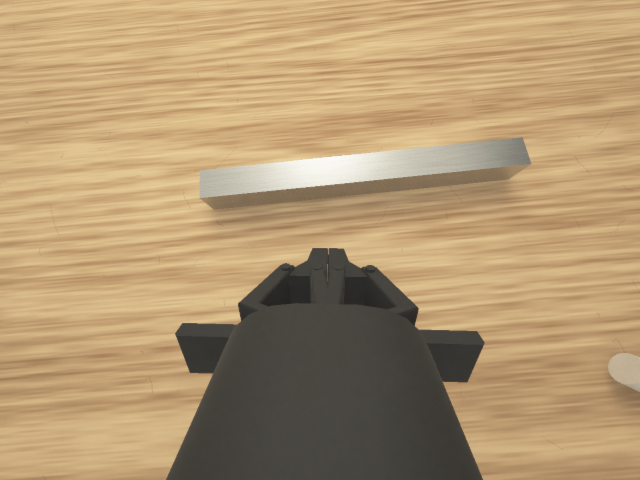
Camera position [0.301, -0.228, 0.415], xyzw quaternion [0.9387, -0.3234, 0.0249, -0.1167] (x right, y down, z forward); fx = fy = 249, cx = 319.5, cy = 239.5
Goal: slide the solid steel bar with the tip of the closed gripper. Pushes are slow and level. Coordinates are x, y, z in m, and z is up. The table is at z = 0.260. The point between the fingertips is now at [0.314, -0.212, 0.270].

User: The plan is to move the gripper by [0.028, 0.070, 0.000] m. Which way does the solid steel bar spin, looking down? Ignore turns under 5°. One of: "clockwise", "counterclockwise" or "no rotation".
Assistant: clockwise

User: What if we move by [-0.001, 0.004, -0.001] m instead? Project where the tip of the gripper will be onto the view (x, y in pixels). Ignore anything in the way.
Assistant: [321, 262]

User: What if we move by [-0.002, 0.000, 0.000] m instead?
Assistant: [325, 267]

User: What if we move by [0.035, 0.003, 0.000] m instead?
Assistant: [370, 226]
